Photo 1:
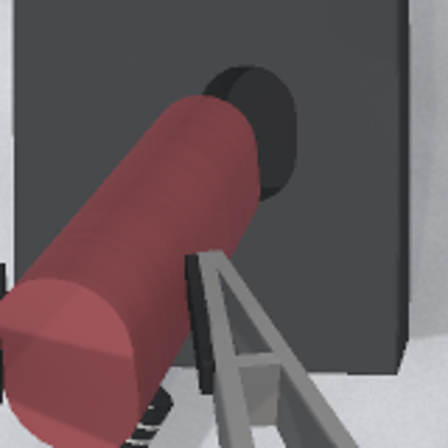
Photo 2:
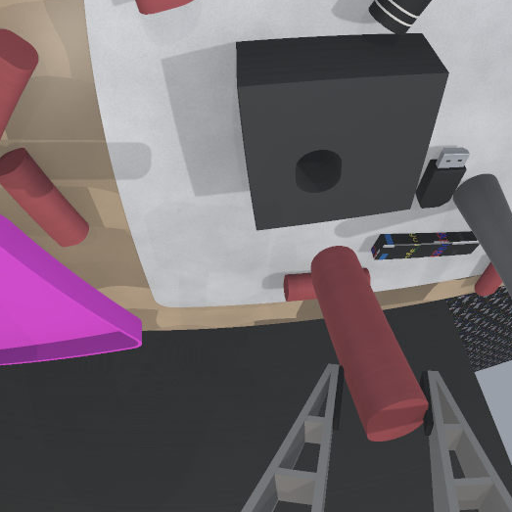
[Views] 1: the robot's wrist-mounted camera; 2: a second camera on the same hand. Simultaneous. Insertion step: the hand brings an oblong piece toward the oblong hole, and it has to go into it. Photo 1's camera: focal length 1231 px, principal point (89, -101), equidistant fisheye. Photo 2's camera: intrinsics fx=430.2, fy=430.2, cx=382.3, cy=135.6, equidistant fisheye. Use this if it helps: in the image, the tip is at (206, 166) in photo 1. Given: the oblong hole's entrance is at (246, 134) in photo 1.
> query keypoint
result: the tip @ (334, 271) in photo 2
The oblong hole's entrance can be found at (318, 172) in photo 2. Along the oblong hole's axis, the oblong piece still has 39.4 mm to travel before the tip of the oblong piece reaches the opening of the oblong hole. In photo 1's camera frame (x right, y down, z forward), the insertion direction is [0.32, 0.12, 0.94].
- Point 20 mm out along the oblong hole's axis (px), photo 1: (218, 143)
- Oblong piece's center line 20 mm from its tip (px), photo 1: (160, 234)
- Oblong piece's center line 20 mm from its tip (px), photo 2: (355, 323)
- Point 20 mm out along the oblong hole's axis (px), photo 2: (330, 219)
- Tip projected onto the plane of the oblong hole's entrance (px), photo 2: (310, 170)
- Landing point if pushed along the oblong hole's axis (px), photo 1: (264, 143)

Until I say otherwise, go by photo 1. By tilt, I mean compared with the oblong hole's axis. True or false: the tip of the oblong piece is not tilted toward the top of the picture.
False

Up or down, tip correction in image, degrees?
Down 17.3°

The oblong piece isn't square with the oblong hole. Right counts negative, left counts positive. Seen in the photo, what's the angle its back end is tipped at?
2.1°

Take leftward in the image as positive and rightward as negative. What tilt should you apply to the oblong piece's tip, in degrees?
2.1°

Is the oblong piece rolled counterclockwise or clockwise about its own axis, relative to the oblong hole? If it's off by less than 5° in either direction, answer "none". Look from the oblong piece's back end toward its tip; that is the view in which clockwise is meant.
none

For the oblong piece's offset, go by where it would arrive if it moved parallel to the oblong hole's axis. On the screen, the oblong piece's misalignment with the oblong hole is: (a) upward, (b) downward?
(b) downward

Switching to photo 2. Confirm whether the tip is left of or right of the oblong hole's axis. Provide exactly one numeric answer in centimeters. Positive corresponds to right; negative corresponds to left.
-0.25

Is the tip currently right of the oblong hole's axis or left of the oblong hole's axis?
Left
